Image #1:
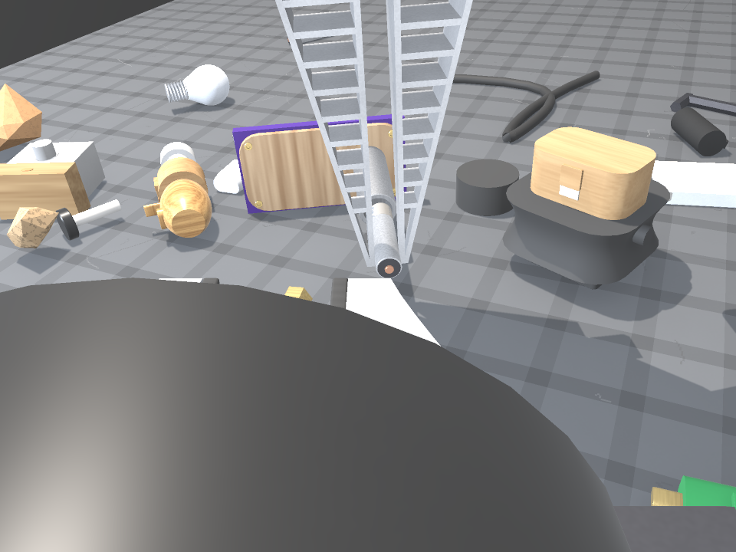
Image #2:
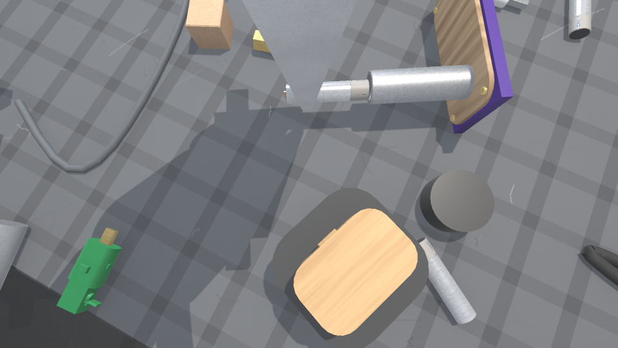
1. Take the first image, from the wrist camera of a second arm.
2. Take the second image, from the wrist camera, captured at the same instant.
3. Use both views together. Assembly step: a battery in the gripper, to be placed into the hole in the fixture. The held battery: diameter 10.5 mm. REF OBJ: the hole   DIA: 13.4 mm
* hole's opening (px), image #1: [378, 210]
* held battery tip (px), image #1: [380, 212]
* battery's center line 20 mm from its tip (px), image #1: [383, 236]
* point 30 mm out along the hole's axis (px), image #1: [384, 246]
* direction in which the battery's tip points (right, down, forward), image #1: [-0.07, -0.59, 0.80]
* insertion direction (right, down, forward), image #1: [-0.08, -0.58, 0.81]
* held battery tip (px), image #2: [368, 89]
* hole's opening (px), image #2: [369, 87]
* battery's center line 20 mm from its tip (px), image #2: [331, 91]
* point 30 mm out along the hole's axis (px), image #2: [312, 90]
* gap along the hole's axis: 0.2 mm
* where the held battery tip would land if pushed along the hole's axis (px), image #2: [368, 89]
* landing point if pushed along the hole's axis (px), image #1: [380, 211]
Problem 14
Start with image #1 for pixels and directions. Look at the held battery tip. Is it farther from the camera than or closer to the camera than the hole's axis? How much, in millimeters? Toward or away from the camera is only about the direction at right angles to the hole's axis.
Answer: 0.7 mm farther
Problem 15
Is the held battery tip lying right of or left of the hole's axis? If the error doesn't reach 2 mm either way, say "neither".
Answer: neither
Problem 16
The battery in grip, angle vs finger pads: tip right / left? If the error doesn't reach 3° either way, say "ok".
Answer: ok
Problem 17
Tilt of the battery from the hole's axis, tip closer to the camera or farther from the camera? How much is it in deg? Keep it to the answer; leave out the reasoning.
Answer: 0.6° closer
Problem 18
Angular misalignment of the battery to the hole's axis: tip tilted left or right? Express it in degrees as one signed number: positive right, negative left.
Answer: 0.8
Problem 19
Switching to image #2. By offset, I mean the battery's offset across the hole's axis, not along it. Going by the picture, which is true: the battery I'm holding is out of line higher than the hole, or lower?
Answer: lower
